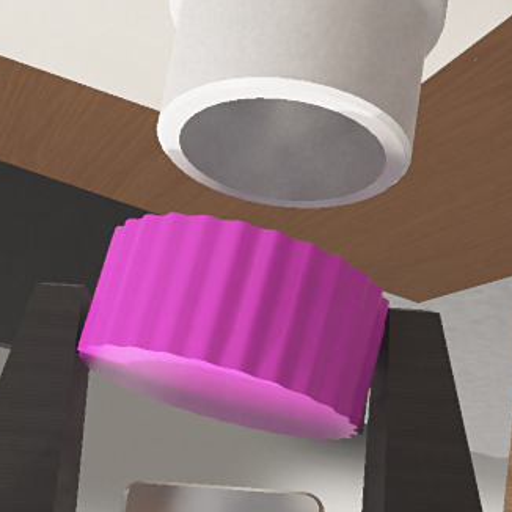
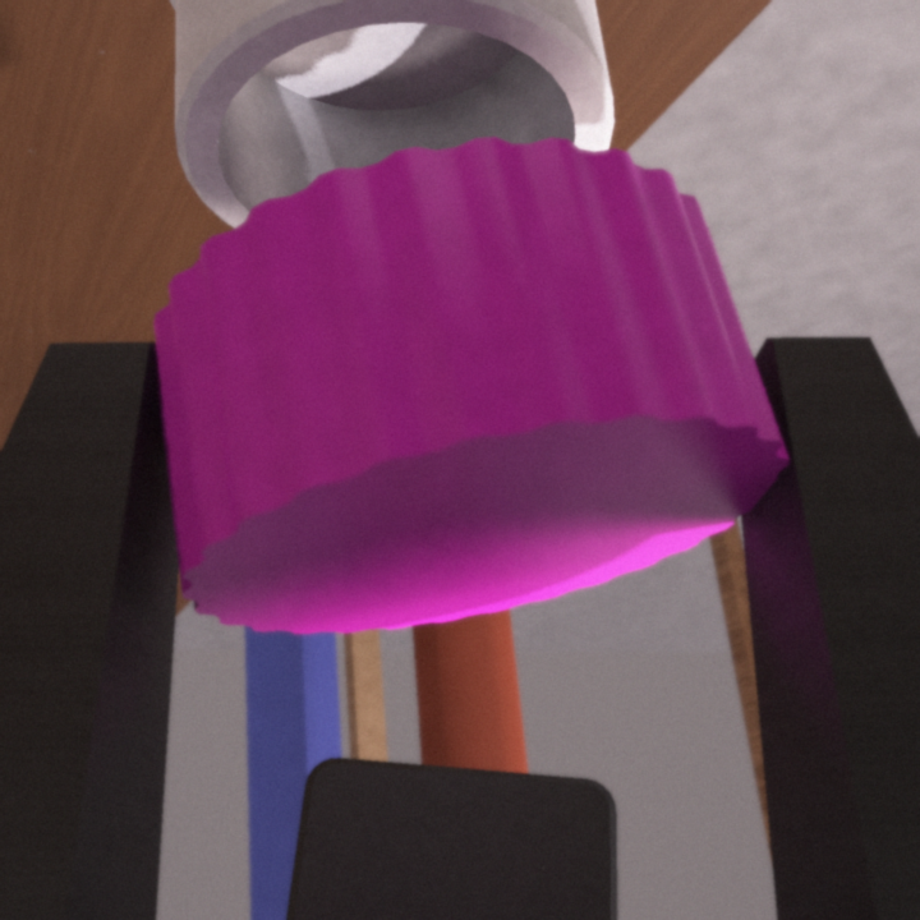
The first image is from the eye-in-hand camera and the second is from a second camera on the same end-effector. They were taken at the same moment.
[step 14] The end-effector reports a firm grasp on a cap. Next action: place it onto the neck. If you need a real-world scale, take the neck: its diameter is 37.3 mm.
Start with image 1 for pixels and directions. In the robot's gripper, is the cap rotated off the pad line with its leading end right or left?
Right
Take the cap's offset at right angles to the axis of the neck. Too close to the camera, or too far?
Too far.
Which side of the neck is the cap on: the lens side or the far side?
the far side
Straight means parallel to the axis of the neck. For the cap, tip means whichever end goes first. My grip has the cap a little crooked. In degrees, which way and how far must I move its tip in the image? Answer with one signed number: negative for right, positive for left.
6°
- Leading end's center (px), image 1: (247, 280)
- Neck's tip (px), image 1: (280, 155)
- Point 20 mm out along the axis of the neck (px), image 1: (259, 283)
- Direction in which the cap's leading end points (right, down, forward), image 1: [0.28, -0.95, 0.15]
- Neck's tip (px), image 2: (399, 158)
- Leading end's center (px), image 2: (438, 321)
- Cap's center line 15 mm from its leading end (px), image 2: (479, 503)
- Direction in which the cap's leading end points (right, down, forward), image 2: [-0.21, -0.91, 0.35]
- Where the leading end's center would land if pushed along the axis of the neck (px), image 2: (418, 126)
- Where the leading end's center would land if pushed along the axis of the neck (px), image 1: (266, 165)
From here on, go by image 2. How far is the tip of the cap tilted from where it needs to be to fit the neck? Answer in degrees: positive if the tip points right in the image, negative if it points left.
-6°
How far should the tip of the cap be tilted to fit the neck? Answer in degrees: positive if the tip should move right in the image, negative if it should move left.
+6°
